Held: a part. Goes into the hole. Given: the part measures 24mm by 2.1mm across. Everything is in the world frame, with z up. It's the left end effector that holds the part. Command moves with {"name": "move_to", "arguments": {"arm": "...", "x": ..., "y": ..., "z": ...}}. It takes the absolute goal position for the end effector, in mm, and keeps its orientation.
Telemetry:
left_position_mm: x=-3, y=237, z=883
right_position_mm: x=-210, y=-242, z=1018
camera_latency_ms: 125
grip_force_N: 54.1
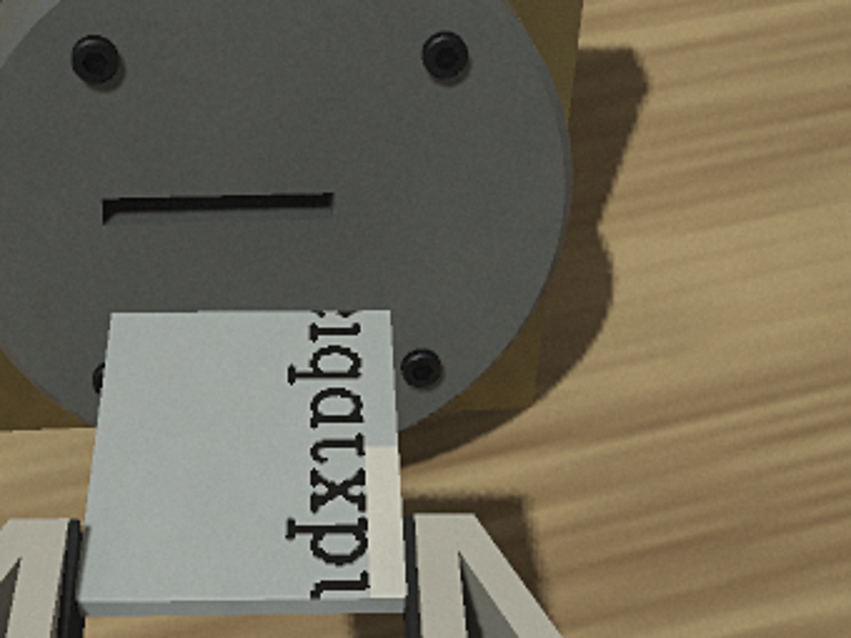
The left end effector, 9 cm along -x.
{"name": "move_to", "arguments": {"arm": "left", "x": -93, "y": 237, "z": 883}}

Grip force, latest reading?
54.1 N
